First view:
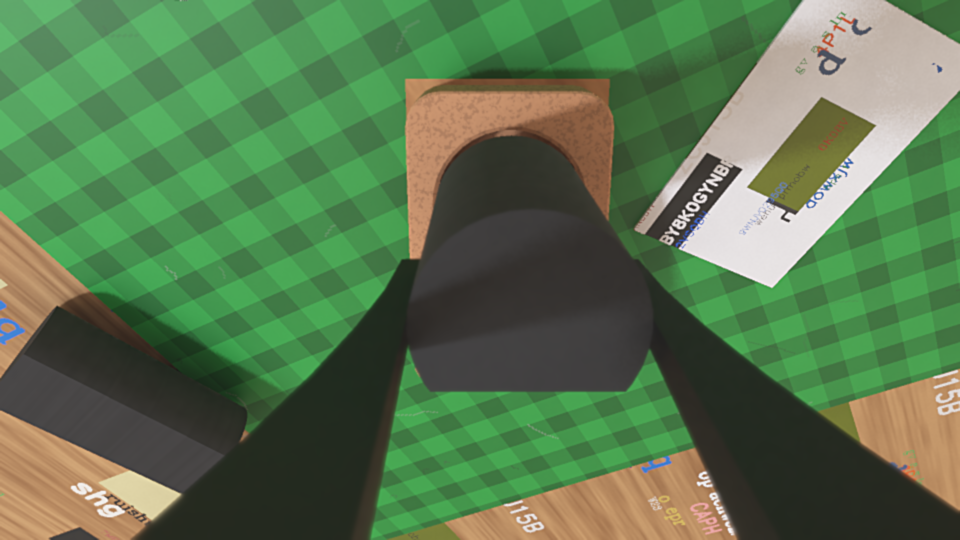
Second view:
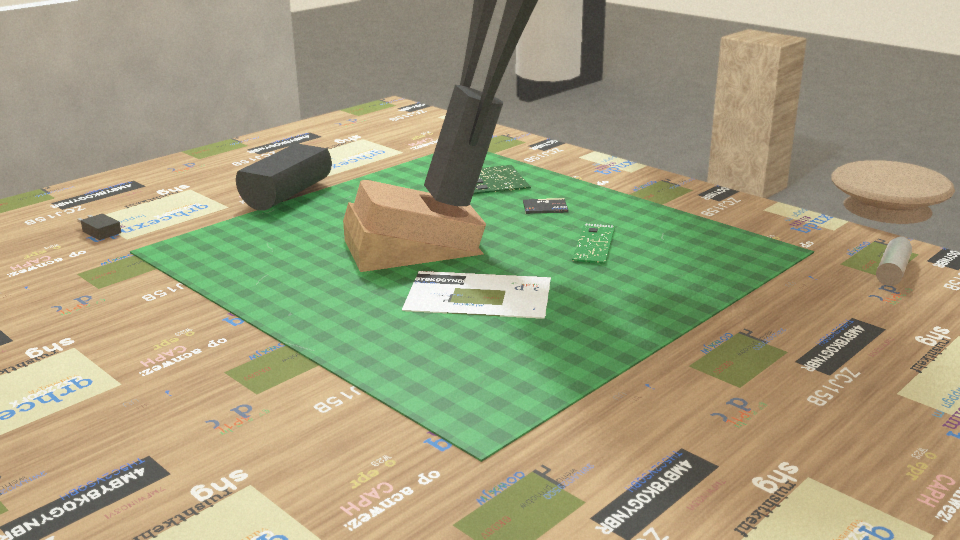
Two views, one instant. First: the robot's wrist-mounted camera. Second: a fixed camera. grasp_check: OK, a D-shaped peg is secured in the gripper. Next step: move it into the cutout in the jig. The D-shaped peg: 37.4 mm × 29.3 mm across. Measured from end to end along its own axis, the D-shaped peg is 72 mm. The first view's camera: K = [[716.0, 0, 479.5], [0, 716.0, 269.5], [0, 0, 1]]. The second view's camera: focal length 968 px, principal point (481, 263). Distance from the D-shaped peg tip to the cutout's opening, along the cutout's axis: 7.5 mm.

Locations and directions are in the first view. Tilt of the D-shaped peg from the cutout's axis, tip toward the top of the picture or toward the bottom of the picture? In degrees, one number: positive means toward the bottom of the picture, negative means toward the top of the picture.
0
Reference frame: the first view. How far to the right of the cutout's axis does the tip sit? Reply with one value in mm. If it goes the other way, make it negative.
-0.1
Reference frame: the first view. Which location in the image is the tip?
(510, 211)
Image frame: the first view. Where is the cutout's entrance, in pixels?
(509, 204)
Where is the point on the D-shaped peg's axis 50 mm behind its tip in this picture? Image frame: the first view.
(521, 279)
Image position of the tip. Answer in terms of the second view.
(443, 195)
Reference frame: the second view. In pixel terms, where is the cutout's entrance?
(440, 205)
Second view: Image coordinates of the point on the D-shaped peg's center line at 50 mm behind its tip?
(466, 126)
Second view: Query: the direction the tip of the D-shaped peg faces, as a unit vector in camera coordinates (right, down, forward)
[-0.31, 0.90, 0.31]
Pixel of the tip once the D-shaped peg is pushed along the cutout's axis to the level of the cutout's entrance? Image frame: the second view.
(440, 205)
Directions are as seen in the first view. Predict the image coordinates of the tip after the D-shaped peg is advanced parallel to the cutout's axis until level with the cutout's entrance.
(509, 204)
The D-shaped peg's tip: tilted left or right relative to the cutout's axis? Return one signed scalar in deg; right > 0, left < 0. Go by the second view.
0
